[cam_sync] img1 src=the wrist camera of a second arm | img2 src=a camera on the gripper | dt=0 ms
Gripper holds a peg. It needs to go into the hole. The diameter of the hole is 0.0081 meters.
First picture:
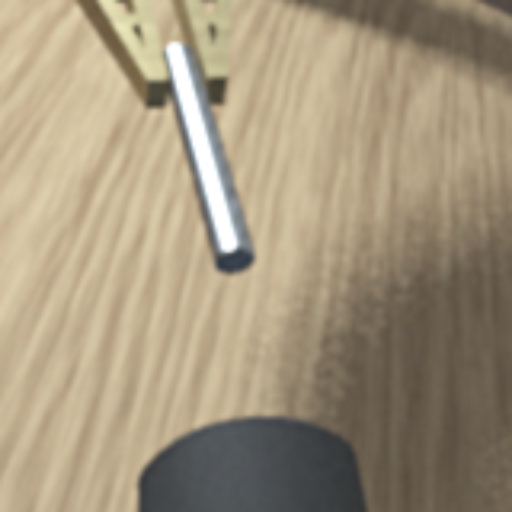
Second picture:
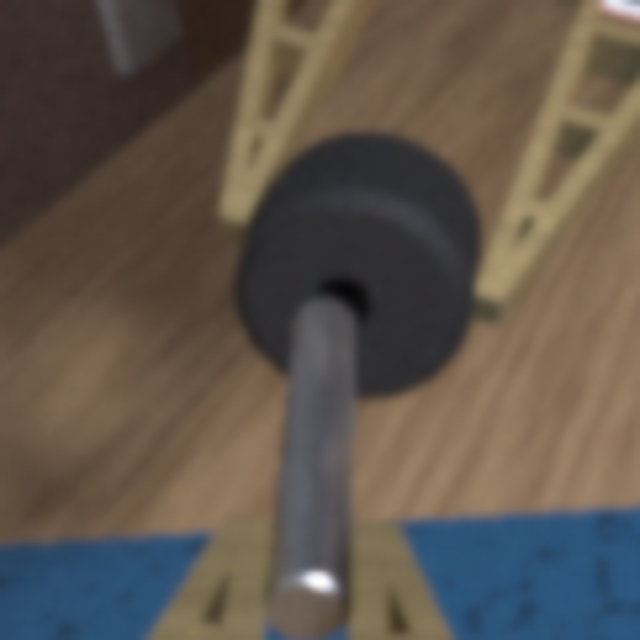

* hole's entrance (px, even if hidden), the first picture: (255, 464)
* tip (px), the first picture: (235, 262)
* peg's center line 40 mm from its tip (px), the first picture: (187, 89)
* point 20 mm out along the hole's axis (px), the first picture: (240, 354)
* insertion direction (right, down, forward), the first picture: [0.14, 0.79, -0.60]
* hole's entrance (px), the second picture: (341, 303)
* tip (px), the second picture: (325, 324)
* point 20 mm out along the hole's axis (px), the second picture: (317, 384)
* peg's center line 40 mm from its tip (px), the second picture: (310, 545)
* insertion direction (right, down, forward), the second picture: [0.10, -0.44, 0.89]
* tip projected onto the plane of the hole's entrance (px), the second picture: (359, 215)
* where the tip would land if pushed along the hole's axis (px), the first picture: (256, 418)
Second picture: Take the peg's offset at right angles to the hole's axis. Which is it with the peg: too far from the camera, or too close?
Too close to the camera, 13.2 mm.
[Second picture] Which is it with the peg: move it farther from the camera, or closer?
Move it farther from the camera, 13.2 mm.
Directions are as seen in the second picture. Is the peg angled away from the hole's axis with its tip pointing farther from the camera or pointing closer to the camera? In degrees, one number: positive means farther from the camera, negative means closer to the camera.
4
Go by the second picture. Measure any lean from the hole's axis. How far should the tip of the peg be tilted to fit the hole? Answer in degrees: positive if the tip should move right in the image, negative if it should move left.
+6°
